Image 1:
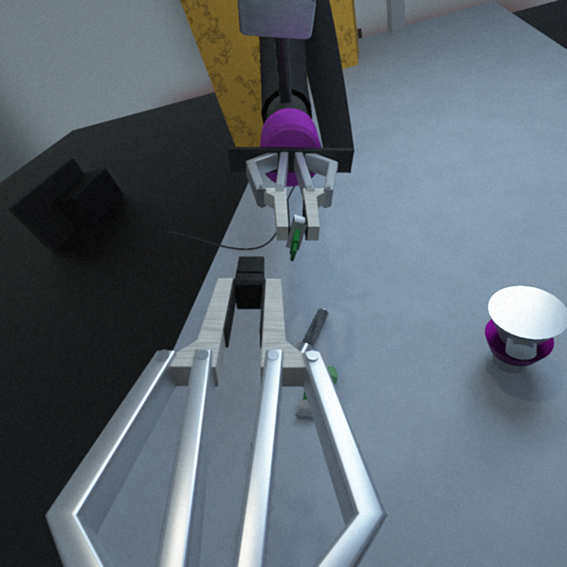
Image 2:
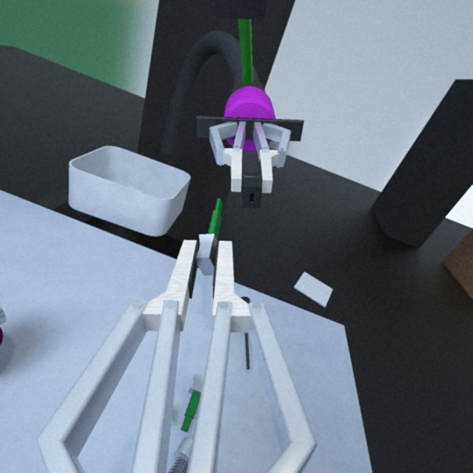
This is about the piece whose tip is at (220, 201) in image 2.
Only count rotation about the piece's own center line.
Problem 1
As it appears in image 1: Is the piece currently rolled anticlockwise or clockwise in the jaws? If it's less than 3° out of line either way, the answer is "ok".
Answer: Clockwise
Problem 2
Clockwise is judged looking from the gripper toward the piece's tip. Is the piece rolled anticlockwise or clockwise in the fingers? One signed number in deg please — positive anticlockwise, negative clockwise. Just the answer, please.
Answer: +14
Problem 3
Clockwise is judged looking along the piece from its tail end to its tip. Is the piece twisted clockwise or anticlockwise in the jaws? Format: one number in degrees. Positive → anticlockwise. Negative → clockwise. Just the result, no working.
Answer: +14
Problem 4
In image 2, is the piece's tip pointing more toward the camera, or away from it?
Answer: Away
